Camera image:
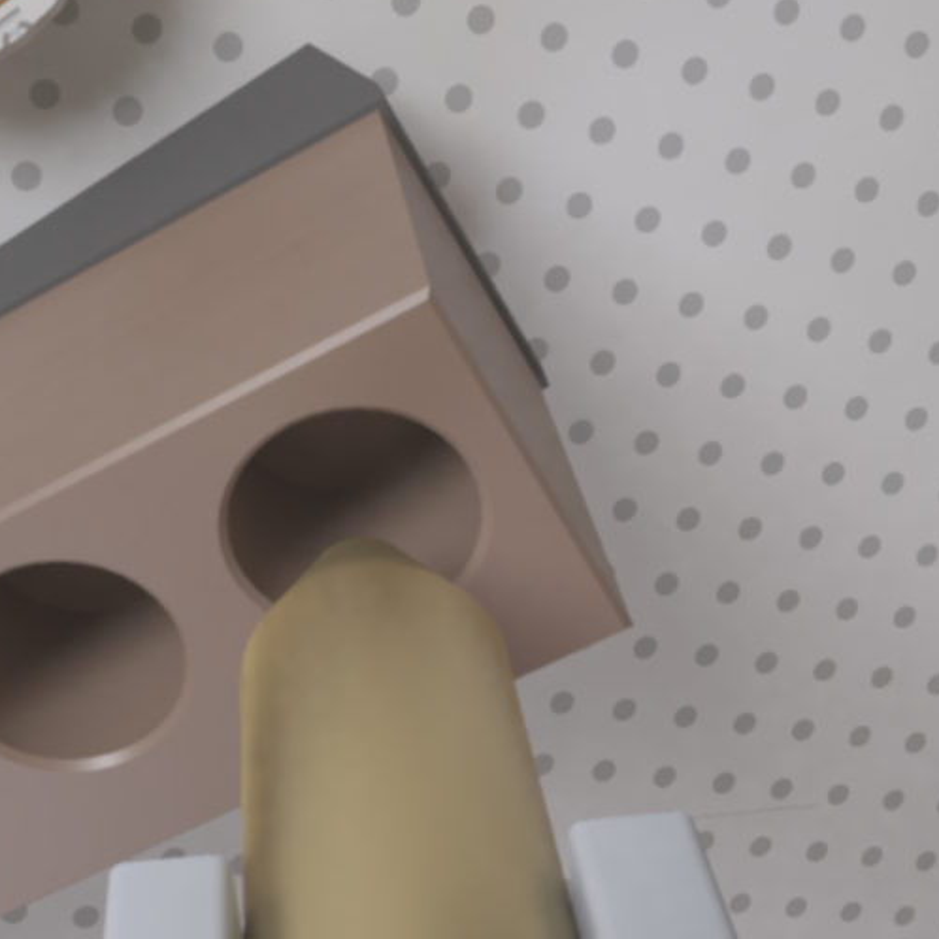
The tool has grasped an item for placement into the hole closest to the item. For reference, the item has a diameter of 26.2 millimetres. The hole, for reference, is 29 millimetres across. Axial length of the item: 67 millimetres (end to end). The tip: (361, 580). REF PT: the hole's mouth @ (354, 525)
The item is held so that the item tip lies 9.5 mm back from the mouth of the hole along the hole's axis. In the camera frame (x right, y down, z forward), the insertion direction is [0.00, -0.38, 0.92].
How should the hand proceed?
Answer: It's lined up and straight, so guide it straight in.
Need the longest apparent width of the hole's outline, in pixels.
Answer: 257
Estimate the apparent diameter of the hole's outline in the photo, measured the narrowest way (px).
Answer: 215
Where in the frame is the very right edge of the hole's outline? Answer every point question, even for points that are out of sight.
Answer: (482, 509)
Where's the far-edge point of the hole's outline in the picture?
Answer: (369, 629)
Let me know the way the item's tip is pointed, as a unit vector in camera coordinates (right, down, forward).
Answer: [0.00, -0.38, 0.92]
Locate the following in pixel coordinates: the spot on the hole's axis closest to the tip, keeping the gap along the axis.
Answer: (361, 576)
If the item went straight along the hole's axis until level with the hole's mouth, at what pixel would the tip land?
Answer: (354, 529)
